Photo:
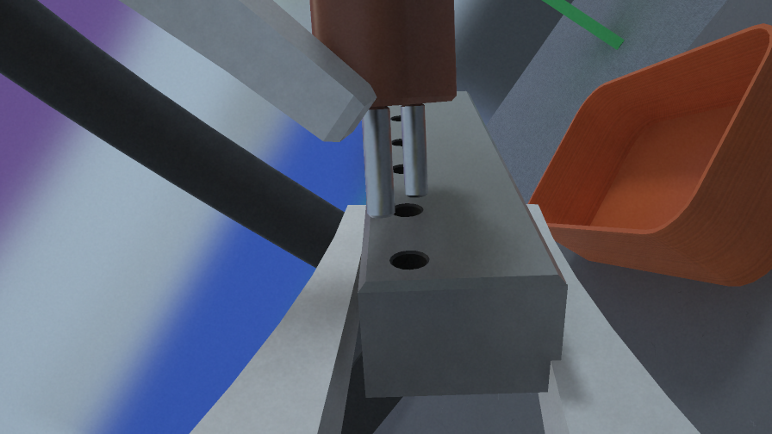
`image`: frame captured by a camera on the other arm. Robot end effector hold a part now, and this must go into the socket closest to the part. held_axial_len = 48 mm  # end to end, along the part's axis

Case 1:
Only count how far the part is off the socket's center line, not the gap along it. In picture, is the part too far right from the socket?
No

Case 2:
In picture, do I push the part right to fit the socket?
Yes

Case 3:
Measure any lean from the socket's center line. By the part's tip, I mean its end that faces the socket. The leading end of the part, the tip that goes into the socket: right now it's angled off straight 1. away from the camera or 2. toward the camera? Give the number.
2

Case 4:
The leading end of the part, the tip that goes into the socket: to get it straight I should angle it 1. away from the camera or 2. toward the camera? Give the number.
1

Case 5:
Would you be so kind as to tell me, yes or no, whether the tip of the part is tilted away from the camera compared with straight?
No

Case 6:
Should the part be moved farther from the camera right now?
No
